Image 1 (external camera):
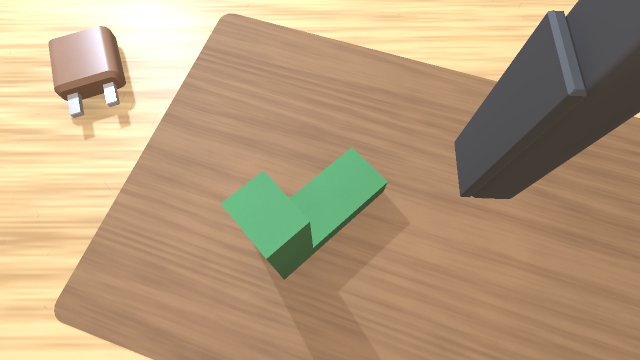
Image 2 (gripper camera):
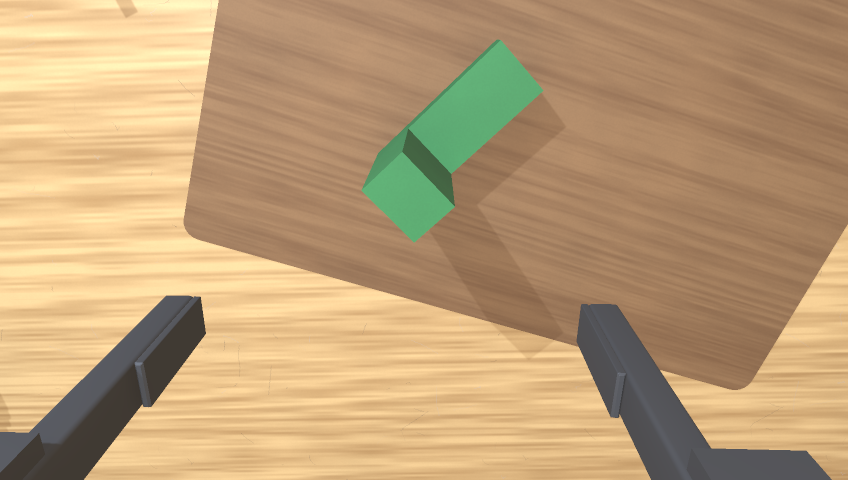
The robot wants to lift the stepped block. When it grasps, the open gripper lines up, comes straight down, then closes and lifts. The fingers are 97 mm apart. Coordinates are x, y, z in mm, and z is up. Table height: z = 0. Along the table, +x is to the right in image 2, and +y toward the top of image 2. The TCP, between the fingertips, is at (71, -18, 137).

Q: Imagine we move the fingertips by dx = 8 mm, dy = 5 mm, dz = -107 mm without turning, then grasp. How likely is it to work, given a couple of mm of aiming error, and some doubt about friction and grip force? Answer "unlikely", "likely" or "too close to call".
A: too close to call

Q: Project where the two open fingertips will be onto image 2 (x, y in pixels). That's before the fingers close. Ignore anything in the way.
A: (315, 187) and (538, 191)

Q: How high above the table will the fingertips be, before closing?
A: 30 mm
